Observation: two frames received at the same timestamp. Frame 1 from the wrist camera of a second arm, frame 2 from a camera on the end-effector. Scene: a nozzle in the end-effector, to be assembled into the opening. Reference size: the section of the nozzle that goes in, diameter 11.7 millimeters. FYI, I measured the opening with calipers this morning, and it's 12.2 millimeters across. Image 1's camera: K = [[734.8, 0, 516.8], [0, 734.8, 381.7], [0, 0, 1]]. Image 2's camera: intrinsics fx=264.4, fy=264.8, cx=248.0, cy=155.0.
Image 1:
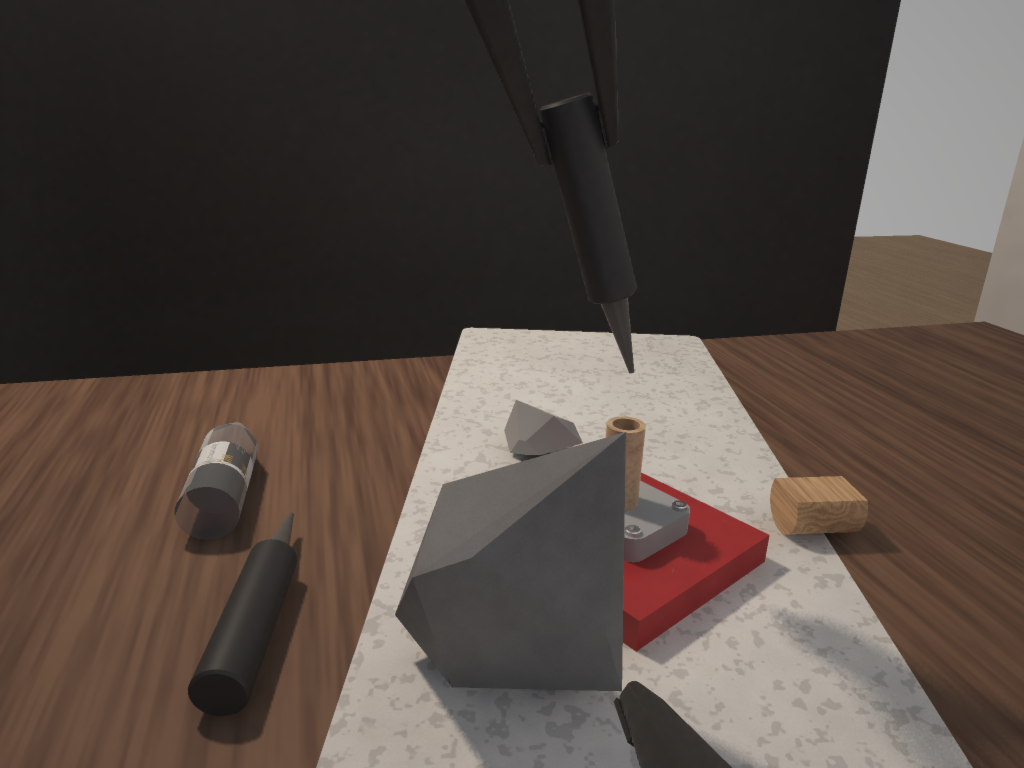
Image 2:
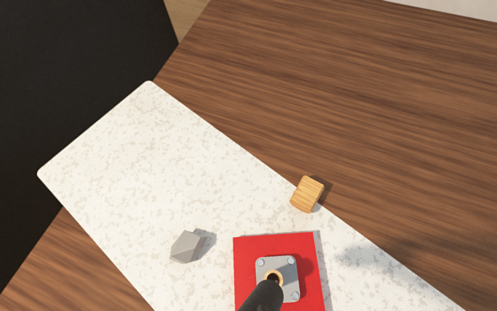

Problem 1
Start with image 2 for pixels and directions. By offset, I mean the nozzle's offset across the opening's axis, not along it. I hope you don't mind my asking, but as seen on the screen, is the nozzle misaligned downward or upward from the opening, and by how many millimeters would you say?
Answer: Downward, 1.4 mm
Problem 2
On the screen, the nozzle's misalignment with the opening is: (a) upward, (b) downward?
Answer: (b) downward
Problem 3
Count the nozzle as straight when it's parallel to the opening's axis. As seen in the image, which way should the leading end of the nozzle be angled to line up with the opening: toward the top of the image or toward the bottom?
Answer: bottom
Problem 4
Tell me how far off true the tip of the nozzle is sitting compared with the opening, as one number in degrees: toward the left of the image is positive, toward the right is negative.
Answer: -11°
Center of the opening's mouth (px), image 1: [626, 424]
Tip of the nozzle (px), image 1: [631, 372]
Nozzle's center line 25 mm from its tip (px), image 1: [618, 317]
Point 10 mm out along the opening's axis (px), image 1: [628, 403]
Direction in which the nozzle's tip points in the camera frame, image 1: [0.27, 0.89, 0.35]
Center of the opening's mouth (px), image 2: [273, 280]
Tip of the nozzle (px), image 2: [276, 281]
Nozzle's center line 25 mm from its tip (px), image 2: [271, 290]
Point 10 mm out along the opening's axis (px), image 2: [273, 280]
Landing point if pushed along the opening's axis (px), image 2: [275, 281]
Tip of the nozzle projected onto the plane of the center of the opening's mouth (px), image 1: [626, 426]
